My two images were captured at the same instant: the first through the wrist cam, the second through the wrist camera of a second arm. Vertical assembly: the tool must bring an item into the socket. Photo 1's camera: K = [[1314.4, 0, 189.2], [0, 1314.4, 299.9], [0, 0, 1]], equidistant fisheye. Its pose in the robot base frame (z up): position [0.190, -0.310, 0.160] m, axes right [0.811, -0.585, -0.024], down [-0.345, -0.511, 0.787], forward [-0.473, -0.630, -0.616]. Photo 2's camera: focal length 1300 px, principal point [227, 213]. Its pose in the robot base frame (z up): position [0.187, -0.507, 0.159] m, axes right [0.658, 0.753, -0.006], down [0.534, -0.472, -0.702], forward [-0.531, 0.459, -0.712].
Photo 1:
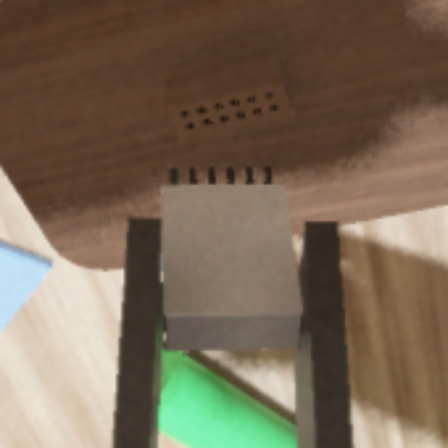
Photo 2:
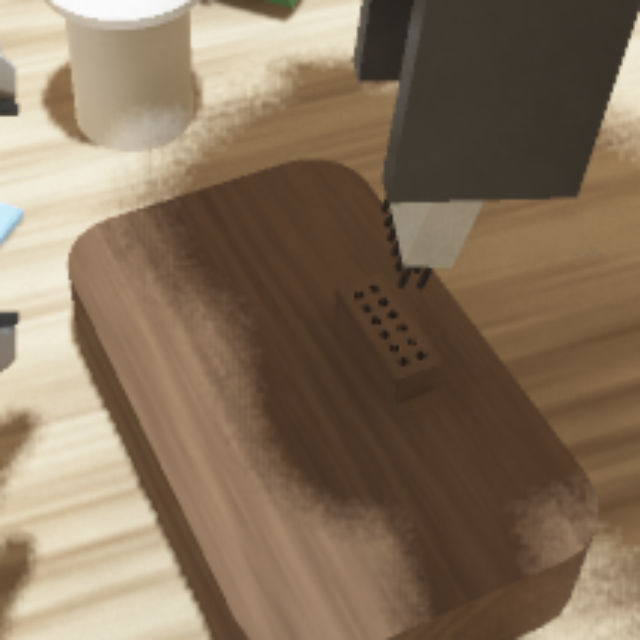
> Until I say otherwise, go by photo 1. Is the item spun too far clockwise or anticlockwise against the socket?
clockwise
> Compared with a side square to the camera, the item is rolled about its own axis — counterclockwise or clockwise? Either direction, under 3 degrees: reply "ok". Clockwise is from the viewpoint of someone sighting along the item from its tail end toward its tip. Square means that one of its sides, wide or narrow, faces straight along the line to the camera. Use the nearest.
clockwise
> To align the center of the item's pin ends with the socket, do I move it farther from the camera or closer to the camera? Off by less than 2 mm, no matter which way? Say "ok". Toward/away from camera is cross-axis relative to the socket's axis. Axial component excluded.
ok
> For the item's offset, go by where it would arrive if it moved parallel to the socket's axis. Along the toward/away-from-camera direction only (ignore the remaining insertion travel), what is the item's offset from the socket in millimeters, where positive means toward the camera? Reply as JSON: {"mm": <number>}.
{"mm": 0.8}
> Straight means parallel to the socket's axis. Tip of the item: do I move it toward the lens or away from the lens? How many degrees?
Toward the lens, 11°
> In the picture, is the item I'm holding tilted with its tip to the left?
Yes
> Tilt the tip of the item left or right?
Right
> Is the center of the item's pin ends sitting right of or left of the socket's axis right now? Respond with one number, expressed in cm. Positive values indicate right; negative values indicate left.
-0.12
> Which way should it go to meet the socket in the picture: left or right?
Right
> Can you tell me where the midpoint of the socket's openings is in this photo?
[229, 111]
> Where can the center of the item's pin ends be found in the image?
[220, 177]
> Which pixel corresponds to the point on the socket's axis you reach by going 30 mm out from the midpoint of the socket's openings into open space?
[228, 272]
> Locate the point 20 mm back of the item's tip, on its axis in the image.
[228, 270]
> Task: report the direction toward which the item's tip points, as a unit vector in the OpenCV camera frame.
[-0.03, -0.65, 0.76]
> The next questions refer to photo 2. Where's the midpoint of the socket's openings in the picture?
[388, 324]
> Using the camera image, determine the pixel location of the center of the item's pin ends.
[401, 247]
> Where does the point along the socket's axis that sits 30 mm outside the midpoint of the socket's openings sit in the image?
[409, 162]
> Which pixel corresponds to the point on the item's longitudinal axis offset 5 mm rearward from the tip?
[413, 221]
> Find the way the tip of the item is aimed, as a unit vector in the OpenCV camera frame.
[-0.19, 0.66, 0.72]
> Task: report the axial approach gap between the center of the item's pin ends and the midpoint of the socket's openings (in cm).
1.38
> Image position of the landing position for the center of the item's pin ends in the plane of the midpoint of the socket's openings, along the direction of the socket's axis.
[392, 316]
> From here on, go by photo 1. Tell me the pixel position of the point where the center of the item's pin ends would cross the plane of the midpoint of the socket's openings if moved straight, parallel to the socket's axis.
[221, 107]
